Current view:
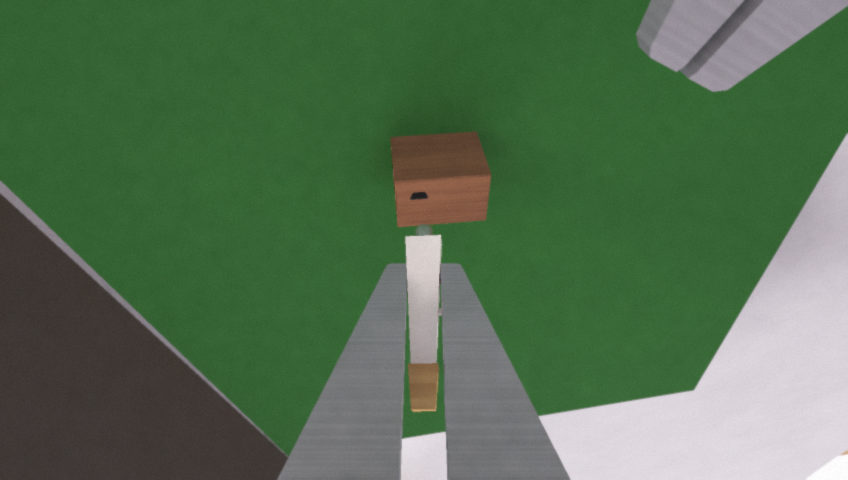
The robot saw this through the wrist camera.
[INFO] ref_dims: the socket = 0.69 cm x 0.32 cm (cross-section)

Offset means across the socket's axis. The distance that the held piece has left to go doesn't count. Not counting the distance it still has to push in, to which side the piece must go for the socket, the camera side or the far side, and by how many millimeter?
To the far side, 4 mm.

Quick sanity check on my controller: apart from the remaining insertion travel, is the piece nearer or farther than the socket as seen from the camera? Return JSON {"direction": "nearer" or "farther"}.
{"direction": "nearer"}

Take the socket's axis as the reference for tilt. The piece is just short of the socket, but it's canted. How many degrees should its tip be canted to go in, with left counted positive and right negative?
+7.6°

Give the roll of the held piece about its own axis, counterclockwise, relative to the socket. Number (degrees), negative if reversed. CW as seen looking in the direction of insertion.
5.0

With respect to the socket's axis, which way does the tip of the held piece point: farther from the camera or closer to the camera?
closer

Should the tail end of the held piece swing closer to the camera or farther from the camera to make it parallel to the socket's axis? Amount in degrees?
closer, 18.4°
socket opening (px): (419, 195)
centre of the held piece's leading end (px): (423, 225)
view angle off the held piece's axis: 62.1°
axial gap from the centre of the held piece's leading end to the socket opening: 22 mm
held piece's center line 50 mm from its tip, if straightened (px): (441, 345)
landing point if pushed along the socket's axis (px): (418, 188)
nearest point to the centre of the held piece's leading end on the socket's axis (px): (424, 233)
